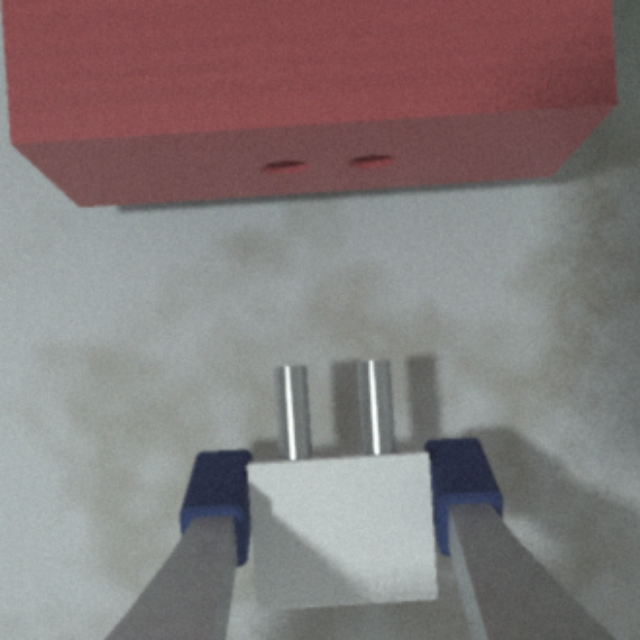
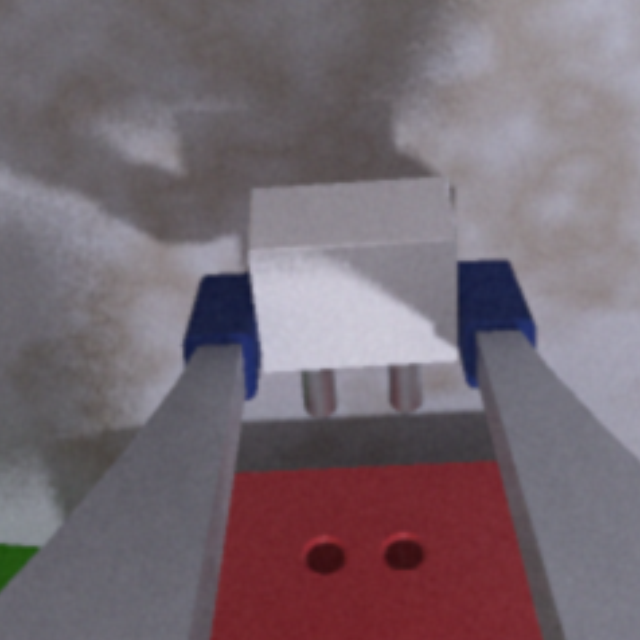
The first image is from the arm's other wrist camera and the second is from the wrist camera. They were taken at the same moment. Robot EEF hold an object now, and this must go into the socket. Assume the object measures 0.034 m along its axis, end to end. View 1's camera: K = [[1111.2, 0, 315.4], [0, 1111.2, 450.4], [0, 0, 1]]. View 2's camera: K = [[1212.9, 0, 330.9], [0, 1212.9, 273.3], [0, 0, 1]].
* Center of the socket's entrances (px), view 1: x=328, y=164
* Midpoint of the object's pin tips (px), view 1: x=331, y=364
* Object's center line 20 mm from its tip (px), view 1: x=340, y=503
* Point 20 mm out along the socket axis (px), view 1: x=338, y=309
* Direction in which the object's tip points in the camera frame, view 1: [-0.06, -1.00, -0.02]
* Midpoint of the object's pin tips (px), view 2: x=363, y=402
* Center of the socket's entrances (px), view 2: x=364, y=553
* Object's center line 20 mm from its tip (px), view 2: x=356, y=295
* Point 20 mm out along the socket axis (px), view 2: x=357, y=465
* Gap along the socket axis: 27 mm
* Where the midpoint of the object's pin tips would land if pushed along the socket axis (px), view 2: x=371, y=525
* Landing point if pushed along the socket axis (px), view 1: x=319, y=174

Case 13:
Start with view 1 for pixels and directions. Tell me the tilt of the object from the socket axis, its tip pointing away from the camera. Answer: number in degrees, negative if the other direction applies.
0

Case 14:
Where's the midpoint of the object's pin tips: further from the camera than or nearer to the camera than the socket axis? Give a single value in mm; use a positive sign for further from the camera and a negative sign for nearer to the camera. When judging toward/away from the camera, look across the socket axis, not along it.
5

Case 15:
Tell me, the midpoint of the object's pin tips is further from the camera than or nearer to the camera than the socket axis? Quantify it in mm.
5 mm further
